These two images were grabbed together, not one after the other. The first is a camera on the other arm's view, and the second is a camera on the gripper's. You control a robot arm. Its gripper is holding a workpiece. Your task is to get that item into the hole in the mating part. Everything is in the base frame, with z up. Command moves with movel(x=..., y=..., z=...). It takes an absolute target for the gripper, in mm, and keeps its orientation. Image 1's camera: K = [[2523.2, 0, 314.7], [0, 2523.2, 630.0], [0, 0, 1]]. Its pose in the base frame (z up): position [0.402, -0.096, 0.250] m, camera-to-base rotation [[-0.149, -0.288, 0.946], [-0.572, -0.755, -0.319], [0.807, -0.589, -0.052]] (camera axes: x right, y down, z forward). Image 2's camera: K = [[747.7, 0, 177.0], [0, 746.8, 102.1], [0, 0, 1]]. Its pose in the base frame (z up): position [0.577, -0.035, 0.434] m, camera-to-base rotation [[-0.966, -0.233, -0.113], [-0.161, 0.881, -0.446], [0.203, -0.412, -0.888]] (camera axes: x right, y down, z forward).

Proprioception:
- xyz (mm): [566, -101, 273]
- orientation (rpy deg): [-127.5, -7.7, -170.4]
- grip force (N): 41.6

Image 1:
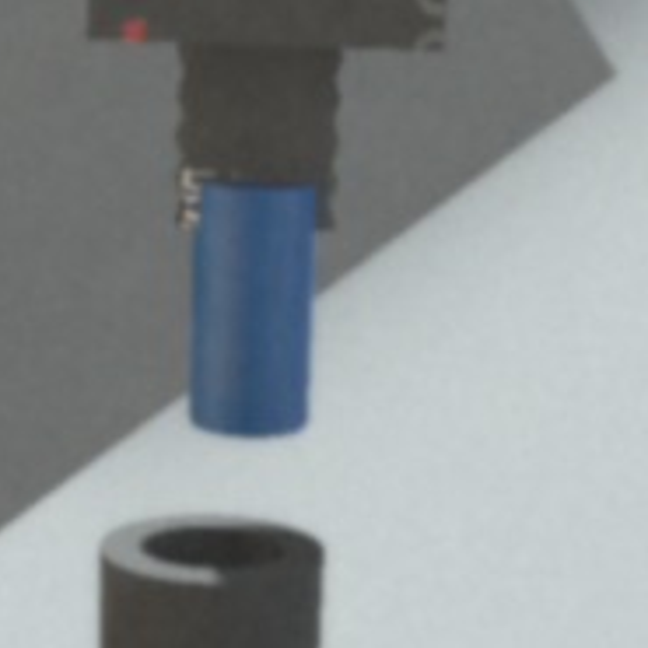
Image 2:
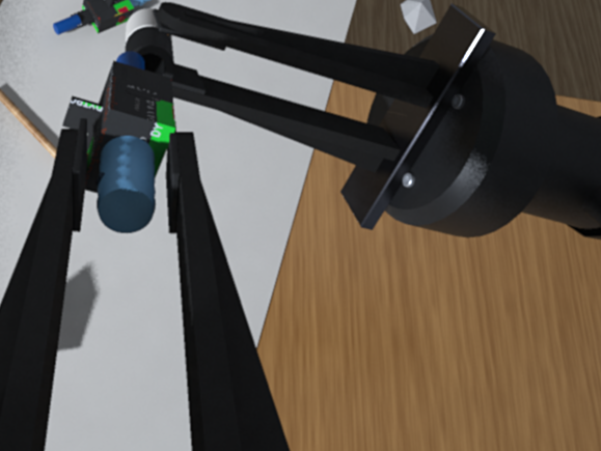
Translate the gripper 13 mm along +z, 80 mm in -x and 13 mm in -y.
movel(x=486, y=-114, z=286)
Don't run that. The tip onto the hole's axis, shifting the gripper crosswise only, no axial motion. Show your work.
Now at [566, -101, 273]
Move by [-7, 2, -3]
x: 566 - 7 = 559
y: -101 + 2 = -99
z: 273 - 3 = 270
So: movel(x=559, y=-99, z=270)
